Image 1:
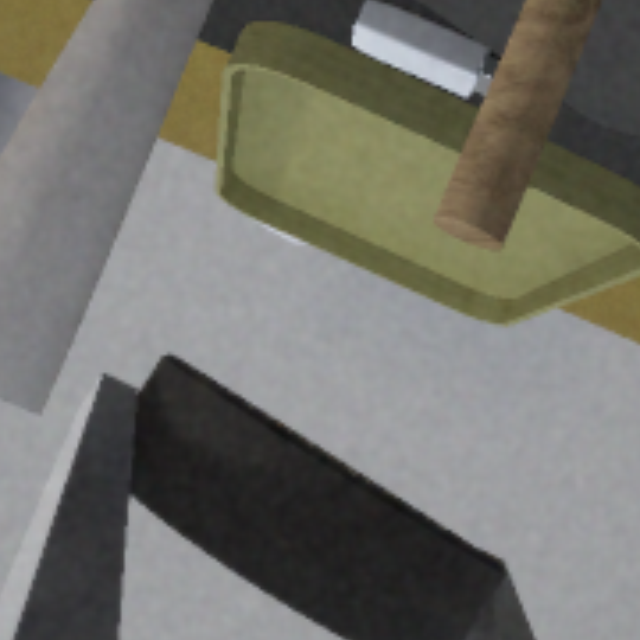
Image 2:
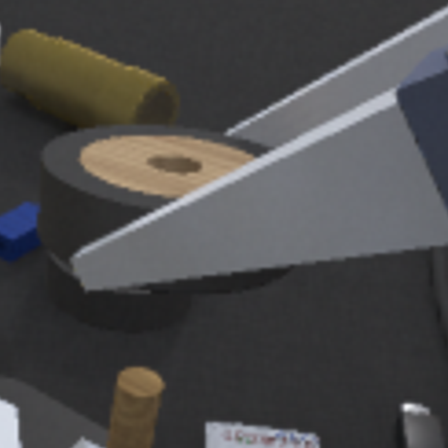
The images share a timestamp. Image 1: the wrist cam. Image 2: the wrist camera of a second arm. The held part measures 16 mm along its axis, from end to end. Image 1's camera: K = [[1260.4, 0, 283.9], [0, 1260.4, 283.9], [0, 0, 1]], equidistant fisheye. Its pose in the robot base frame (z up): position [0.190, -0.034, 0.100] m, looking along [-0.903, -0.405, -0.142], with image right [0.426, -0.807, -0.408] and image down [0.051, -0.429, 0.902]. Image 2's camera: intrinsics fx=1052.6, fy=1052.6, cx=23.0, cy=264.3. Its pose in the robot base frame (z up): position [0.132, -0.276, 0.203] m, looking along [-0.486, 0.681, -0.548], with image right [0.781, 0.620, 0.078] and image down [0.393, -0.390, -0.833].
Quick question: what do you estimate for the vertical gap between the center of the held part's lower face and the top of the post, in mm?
33.9 mm
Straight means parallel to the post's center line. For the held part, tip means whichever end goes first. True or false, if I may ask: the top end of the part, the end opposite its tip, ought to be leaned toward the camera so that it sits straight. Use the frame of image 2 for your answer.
True
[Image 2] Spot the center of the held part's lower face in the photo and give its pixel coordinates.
[165, 239]
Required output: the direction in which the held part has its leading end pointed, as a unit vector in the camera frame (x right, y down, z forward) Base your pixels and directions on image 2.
[-0.06, 0.91, 0.41]
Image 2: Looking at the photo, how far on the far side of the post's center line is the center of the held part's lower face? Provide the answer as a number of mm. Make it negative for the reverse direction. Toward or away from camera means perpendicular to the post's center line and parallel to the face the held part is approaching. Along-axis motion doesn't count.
3.7
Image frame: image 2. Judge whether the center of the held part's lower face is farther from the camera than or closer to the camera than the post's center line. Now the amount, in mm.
farther, 3.7 mm
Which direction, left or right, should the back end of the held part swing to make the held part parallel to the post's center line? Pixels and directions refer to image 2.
right
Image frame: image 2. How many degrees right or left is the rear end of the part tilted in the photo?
3° left.
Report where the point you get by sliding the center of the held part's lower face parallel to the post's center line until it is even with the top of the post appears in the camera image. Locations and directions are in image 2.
[142, 371]
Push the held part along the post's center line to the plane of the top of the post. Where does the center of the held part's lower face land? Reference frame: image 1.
[441, 222]
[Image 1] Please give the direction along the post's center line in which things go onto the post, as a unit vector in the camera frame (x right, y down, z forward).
[0.41, -0.90, 0.14]
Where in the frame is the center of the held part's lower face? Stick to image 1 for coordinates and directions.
[337, 460]
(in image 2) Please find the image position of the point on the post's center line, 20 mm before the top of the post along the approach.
[153, 306]
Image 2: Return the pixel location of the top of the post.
[140, 382]
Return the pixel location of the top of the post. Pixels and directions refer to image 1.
[467, 233]
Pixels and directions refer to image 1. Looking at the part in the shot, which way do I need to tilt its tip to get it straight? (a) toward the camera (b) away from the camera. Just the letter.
b
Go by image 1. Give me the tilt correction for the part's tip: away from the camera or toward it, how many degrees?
Away from the camera, 2°
